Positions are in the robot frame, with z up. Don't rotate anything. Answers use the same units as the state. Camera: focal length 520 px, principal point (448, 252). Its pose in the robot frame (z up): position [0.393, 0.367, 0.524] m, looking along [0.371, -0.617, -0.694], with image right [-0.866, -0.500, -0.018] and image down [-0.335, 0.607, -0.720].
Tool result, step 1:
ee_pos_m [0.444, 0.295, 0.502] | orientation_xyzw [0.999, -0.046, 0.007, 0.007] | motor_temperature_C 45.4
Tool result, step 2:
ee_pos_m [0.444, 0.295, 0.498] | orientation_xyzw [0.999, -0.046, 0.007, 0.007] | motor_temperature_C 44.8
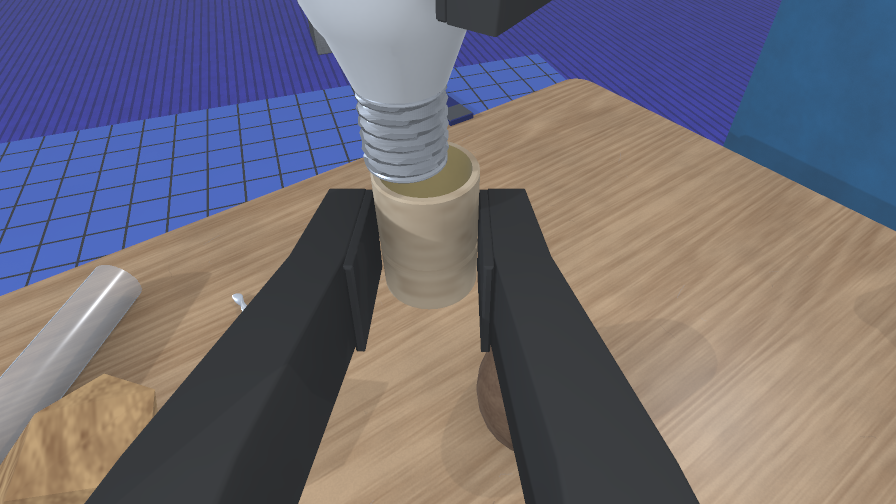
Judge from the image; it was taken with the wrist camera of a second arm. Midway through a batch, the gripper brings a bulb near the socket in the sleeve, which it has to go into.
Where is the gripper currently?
[0.444, 0.295, 0.498]
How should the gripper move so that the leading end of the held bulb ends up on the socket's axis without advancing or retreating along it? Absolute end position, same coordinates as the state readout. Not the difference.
[0.439, 0.295, 0.498]
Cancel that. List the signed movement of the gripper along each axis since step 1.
[0.000, 0.000, -0.004]
